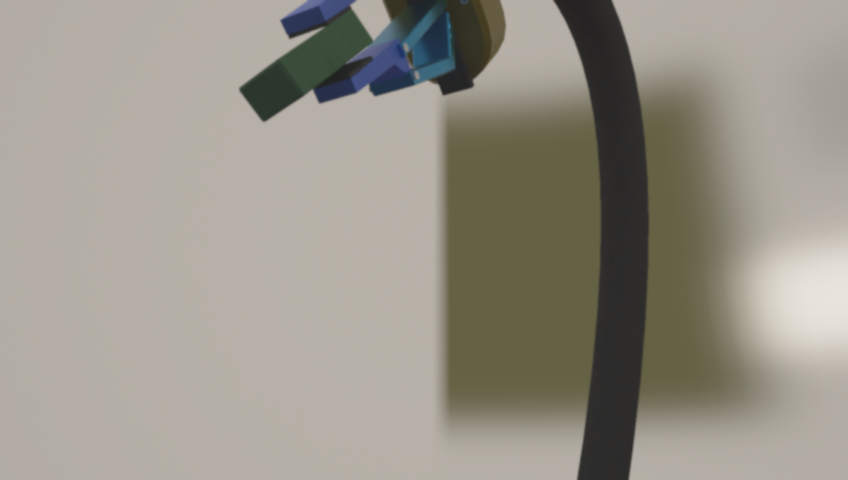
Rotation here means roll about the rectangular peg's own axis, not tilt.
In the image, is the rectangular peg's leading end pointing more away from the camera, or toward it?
Toward

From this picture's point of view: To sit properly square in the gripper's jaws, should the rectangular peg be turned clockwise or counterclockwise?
Clockwise

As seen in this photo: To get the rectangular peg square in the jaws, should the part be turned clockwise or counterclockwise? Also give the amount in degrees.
Clockwise, 13°

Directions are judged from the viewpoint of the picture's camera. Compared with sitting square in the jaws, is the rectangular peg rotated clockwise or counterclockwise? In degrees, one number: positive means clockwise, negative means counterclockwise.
-13
